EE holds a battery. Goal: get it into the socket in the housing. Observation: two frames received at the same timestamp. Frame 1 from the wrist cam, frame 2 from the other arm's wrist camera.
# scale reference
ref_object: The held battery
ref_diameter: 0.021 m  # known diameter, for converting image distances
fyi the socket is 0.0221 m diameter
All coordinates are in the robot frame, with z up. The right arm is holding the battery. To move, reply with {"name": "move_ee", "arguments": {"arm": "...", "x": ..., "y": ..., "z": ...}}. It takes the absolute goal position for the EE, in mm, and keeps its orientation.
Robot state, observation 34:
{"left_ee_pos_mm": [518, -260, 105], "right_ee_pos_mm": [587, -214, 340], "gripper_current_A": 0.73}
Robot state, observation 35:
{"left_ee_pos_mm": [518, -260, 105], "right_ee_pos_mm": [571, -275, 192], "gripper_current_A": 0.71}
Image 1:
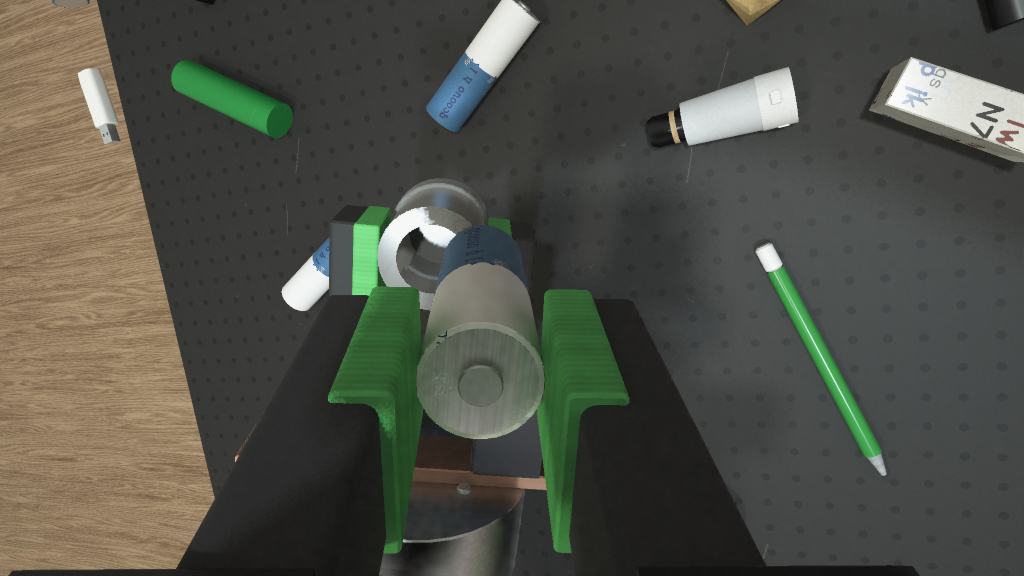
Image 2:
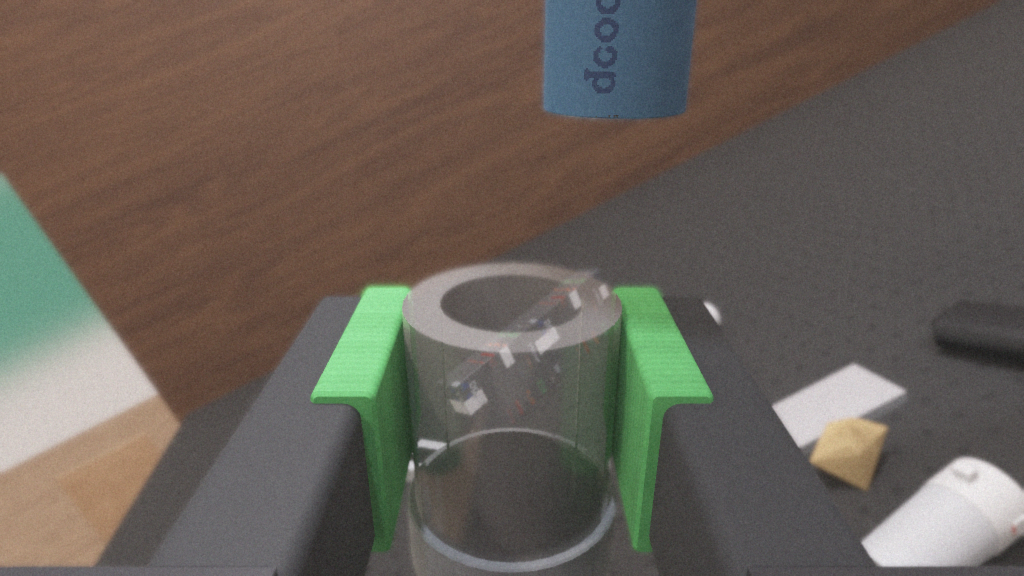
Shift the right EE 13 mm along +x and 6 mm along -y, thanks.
{"name": "move_ee", "arguments": {"arm": "right", "x": 584, "y": -281, "z": 192}}
